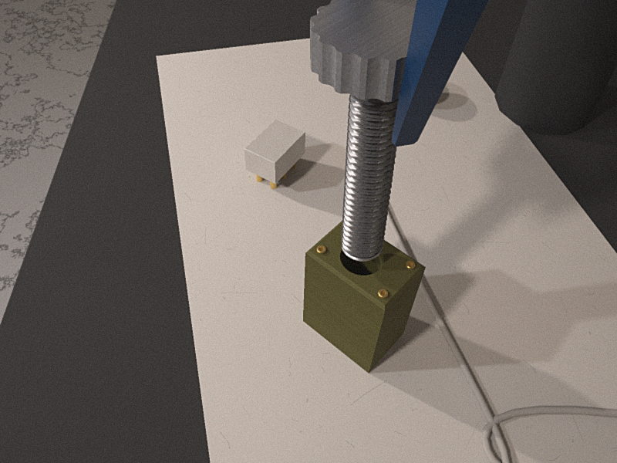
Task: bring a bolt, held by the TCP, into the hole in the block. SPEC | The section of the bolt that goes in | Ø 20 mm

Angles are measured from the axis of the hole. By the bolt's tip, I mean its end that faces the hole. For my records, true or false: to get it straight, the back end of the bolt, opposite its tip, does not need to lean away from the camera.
True
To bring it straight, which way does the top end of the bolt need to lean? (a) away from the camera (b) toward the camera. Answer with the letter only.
b
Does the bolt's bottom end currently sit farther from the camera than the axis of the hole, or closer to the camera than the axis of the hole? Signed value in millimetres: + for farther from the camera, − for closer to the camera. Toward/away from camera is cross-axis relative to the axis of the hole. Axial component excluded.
0.2
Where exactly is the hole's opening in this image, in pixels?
[361, 257]
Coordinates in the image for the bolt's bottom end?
[361, 246]
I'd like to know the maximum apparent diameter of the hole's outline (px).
44 px
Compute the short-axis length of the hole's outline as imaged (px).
35 px
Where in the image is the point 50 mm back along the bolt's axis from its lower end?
[369, 163]
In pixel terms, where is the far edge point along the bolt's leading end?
[364, 232]
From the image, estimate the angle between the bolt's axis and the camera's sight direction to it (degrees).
42°
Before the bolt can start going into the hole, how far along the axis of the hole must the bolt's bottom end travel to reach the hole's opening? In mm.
8.1 mm
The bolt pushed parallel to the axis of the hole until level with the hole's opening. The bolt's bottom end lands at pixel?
[360, 256]
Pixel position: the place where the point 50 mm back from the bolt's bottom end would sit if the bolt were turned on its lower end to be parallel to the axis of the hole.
[374, 169]
